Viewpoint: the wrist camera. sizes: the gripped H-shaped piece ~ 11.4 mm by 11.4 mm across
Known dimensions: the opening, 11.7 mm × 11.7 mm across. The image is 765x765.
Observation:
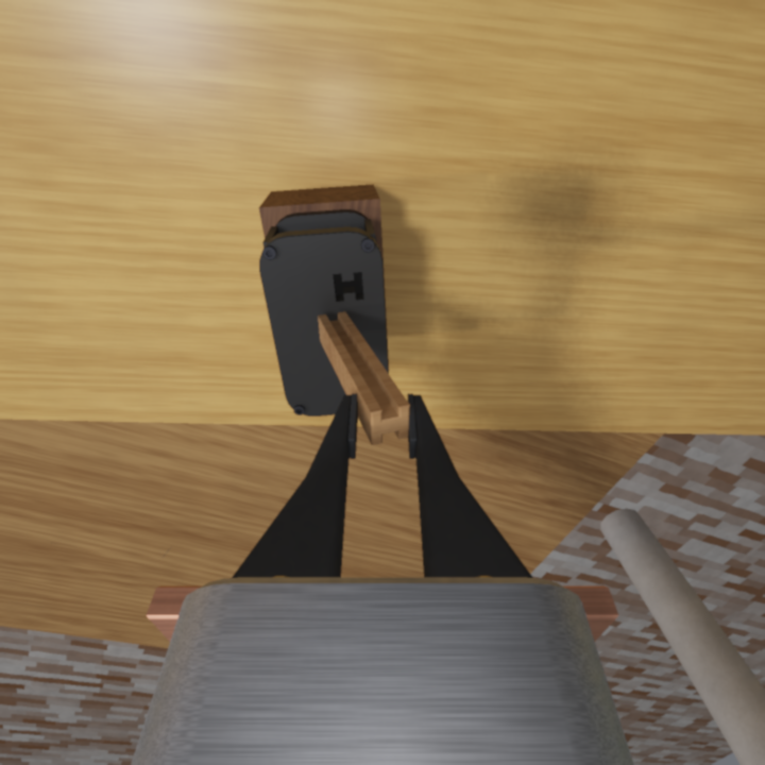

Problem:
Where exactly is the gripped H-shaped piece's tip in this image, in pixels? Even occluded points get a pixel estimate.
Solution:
(332,326)

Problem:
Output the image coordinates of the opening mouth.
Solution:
(348,287)

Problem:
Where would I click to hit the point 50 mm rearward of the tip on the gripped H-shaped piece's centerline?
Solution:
(367,385)

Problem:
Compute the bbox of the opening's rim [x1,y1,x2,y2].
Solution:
[333, 272, 363, 301]

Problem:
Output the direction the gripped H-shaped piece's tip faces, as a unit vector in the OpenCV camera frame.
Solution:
[-0.32, -0.49, 0.81]

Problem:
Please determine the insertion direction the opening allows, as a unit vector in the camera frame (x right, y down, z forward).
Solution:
[-0.09, -0.53, 0.84]

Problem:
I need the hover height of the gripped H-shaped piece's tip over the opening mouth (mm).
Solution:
4.4 mm

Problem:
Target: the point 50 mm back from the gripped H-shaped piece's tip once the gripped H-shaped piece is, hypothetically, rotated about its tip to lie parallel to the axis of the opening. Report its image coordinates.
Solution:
(331,392)

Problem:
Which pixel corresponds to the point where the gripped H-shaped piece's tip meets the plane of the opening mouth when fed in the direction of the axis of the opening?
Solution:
(332,321)

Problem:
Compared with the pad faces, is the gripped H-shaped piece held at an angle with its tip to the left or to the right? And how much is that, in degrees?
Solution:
Left, 18 deg

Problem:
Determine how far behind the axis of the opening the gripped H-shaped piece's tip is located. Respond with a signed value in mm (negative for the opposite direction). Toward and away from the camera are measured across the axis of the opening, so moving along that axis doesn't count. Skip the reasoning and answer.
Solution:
+15.2

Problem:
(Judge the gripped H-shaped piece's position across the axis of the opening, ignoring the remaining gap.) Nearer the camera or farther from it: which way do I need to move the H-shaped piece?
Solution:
Nearer the camera.

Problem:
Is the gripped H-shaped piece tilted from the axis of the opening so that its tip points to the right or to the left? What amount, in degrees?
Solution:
Left, 14 deg

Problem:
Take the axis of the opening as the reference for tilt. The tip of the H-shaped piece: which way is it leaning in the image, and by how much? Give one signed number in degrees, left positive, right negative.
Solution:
14°

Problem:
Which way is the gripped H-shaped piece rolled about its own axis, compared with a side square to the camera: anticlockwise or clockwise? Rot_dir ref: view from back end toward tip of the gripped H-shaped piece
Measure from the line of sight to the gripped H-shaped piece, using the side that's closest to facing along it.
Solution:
Clockwise

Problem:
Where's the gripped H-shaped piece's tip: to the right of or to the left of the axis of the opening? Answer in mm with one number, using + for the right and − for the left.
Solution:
-6.9

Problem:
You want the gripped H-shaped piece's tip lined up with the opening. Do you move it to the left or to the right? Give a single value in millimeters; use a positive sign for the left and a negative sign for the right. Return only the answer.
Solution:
-6.9

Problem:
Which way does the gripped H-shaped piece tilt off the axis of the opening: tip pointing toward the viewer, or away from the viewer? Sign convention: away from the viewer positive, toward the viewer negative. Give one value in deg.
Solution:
+2

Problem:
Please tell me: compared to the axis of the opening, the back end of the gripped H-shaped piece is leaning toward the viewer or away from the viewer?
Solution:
Toward
